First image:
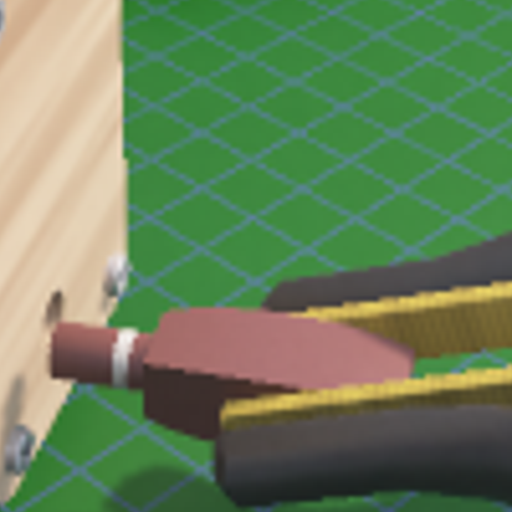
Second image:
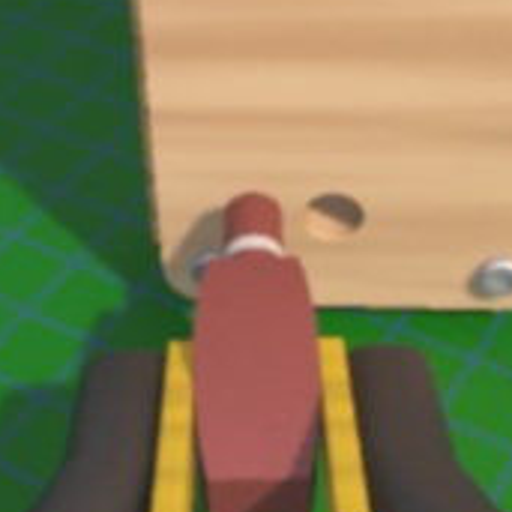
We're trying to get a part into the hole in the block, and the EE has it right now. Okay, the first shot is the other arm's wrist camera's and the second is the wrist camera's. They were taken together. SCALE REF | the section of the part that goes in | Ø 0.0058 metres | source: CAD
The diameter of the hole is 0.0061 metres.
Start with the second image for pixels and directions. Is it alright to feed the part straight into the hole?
Not yet. Swing the part's back end 4 deg left, pivoting on its tip. Move the part 0.80 cm right and 0.30 cm farther from the camera. Then slide it straight in.
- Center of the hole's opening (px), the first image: (53, 319)
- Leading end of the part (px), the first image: (55, 349)
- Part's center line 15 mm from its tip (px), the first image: (205, 372)
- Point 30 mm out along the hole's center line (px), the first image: (336, 374)
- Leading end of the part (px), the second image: (252, 213)
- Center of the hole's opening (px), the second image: (333, 216)
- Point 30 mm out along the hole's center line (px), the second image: (330, 451)
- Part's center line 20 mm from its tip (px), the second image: (256, 366)
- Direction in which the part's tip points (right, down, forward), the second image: [-0.02, -0.70, 0.71]
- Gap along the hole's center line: 0.34 cm
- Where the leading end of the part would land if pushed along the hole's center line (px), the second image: (254, 190)
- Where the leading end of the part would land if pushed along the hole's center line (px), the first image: (23, 342)
